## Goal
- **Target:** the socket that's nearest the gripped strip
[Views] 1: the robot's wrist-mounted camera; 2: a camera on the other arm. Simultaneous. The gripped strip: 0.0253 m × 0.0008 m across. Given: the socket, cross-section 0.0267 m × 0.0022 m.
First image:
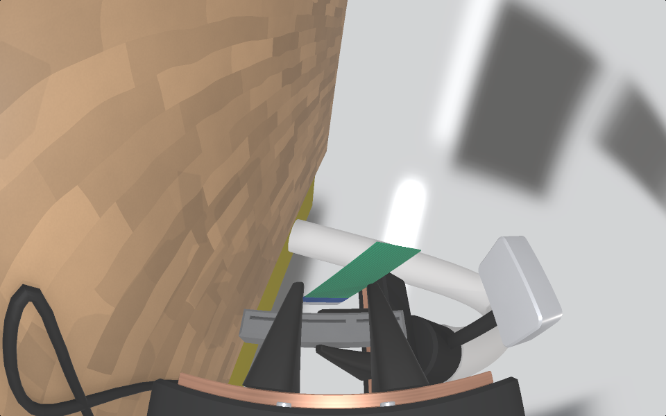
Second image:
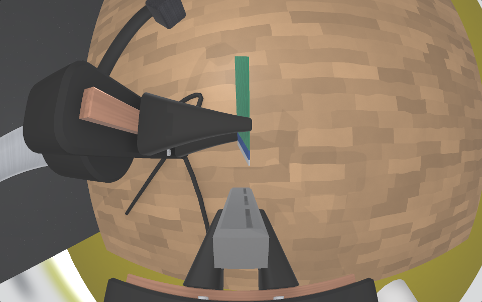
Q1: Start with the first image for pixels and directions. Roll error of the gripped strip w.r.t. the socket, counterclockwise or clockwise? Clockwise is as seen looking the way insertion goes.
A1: Counterclockwise

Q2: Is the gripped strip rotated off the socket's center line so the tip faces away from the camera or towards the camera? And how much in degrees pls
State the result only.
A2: 7° away

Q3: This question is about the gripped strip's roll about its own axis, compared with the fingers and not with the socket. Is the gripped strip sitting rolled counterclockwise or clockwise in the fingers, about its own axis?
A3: Counterclockwise
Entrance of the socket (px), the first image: x=323, y=321
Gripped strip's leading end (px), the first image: x=317, y=304
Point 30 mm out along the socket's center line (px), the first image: x=321, y=299
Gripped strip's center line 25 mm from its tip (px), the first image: x=346, y=285
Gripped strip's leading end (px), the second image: x=243, y=154
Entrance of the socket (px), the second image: x=246, y=199
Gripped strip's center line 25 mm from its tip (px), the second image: x=242, y=116
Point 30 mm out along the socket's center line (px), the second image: x=246, y=151
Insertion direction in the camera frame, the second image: [0.00, 1.00, -0.05]
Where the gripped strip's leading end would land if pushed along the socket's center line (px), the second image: x=243, y=199
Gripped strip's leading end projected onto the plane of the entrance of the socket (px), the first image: x=320, y=323

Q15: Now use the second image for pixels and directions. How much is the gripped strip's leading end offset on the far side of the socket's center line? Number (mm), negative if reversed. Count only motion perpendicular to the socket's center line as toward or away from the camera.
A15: +1.9
